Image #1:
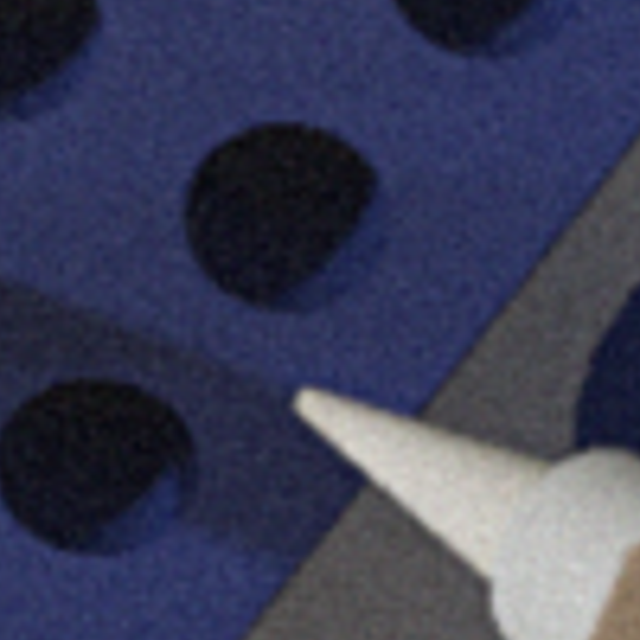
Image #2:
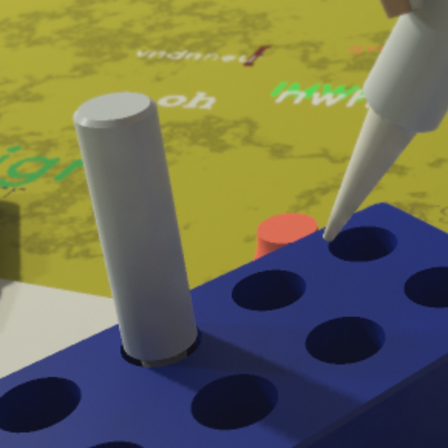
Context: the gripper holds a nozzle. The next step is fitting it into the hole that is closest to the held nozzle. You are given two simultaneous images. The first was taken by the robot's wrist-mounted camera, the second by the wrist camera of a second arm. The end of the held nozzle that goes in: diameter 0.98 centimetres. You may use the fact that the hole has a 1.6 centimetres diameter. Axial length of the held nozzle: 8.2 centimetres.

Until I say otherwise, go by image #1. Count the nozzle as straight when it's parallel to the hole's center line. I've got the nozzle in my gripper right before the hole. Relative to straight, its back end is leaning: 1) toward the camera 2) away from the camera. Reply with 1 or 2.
2

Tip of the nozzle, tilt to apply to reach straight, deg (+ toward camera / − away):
-4°

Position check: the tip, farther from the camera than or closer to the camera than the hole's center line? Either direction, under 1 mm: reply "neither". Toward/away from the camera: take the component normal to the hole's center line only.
farther
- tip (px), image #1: (309, 402)
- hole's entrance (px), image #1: (287, 219)
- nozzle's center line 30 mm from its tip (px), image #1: (572, 550)
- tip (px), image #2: (327, 238)
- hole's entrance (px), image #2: (345, 339)
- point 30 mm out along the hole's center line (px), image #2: (332, 207)
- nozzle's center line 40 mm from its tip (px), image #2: (425, 63)
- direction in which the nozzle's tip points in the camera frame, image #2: [-0.46, 0.74, 0.49]
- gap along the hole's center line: 26.5 mm
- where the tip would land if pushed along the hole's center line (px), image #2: (339, 355)
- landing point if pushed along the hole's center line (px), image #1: (292, 280)
